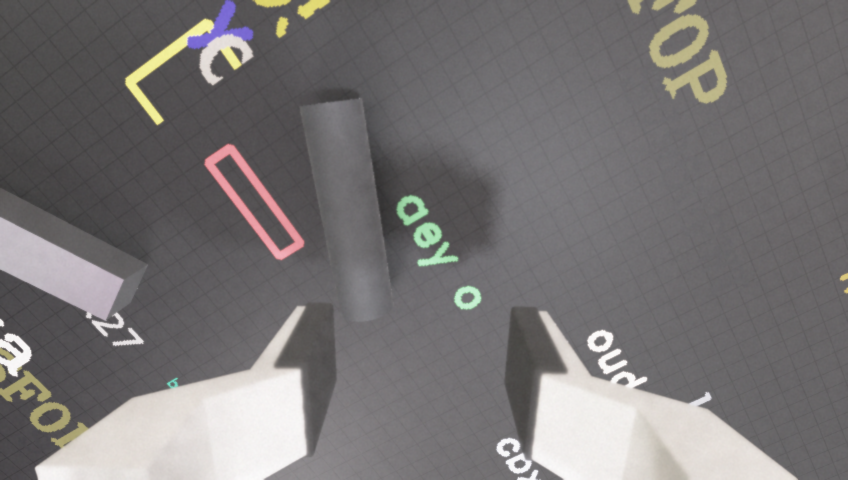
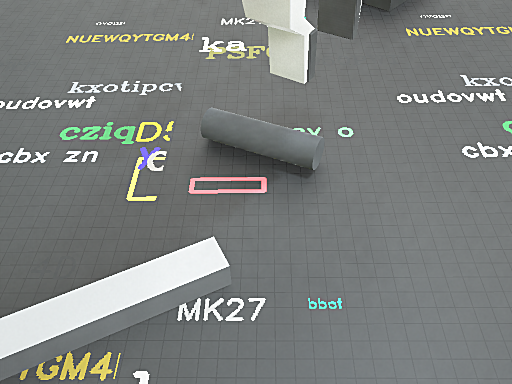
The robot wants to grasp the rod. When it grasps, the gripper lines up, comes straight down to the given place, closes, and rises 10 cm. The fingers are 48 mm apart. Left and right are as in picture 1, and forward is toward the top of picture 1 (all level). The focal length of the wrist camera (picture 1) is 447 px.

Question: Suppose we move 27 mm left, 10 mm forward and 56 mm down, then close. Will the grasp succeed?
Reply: Yes.

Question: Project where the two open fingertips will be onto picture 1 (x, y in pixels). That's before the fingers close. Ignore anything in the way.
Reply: (291, 243) and (414, 246)

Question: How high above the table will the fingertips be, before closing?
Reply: 11 mm

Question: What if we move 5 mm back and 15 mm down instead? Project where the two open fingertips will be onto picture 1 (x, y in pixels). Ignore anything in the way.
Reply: (345, 330) and (498, 334)

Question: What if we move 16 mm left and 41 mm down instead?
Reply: (312, 283) and (443, 285)

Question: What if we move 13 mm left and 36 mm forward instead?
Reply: (274, 220) and (463, 224)

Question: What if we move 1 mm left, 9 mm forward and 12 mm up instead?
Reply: (317, 339) and (511, 342)

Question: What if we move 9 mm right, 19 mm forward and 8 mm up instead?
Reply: (362, 294) and (555, 298)

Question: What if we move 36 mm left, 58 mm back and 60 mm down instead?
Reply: (288, 384) and (395, 386)
